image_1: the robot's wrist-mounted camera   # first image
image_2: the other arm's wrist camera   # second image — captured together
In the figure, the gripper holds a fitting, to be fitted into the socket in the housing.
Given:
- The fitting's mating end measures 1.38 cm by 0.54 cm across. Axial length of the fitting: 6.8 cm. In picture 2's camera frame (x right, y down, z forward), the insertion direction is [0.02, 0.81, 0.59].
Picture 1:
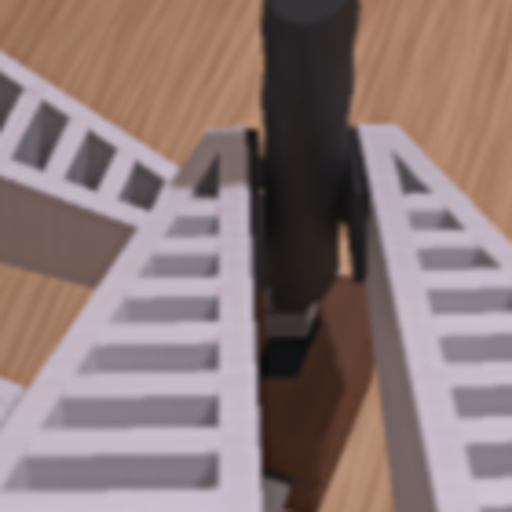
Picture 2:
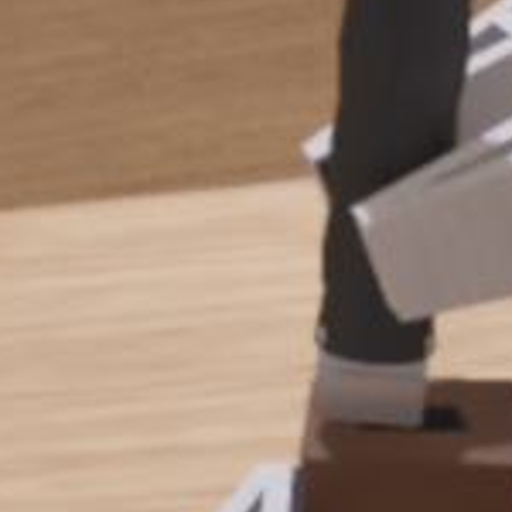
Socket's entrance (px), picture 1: (288, 342)
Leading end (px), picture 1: (299, 303)
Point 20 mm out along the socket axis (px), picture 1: (292, 255)
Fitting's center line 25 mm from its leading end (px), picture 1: (303, 204)
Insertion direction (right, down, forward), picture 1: [-0.02, 0.68, 0.73]
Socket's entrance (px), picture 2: (415, 417)
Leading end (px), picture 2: (367, 411)
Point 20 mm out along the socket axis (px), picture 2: (416, 280)
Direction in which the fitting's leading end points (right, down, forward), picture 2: [-0.08, 0.82, 0.57]
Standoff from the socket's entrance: 0.11 cm
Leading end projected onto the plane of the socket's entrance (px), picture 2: (367, 419)
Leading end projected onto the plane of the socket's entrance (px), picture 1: (298, 307)
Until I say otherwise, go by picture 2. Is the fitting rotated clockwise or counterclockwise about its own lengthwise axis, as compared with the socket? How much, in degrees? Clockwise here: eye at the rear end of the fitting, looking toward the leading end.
1° counterclockwise
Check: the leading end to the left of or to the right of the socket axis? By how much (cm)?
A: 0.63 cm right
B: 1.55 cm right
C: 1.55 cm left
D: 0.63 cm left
D
